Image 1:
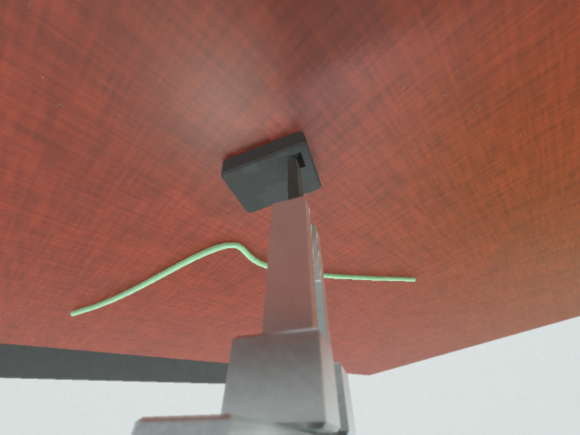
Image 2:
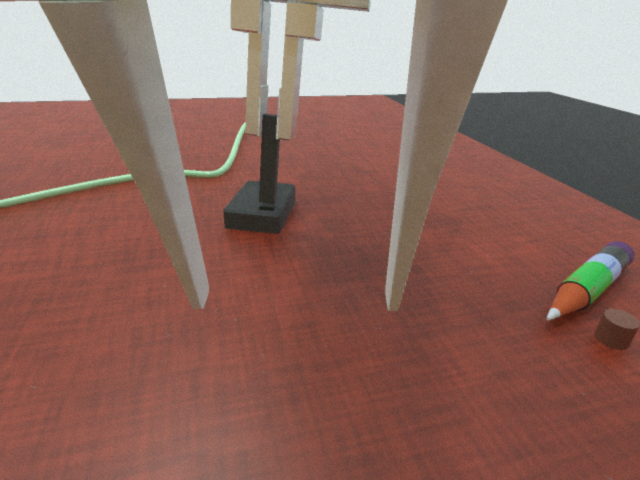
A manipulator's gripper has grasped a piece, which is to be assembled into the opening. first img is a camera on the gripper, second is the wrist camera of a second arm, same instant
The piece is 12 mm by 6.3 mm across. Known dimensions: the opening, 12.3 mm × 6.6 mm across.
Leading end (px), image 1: (294, 166)
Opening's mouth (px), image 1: (298, 161)
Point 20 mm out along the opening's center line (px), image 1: (303, 179)
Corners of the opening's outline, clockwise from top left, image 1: (291, 155), (300, 152), (305, 166), (296, 169)
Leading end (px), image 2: (267, 202)
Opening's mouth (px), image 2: (266, 208)
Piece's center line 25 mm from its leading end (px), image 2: (269, 170)
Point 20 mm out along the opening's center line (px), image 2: (265, 184)
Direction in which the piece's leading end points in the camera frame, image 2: [-0.10, 0.91, 0.41]
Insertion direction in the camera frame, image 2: [-0.03, 0.87, 0.49]
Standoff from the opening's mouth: 4 mm
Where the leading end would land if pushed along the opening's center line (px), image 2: (267, 206)
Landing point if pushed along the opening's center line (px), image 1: (293, 163)
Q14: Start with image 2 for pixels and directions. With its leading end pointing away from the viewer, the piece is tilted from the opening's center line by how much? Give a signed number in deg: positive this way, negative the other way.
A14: -5
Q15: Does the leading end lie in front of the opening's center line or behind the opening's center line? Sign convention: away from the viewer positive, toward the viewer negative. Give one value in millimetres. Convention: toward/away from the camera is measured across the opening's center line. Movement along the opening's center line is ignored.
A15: +4
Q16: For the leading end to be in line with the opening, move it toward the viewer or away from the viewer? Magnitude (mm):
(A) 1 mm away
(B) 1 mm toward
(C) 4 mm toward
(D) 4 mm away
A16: C
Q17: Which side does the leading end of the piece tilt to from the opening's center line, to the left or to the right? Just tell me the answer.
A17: Left
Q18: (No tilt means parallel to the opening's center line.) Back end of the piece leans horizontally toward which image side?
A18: Right
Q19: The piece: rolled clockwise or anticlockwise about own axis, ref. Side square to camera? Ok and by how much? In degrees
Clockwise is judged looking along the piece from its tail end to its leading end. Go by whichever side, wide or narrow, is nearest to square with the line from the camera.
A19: Unclear from this view: probably between 27 deg clockwise and 4 deg anticlockwise. I'd look again from closer, or from another side.
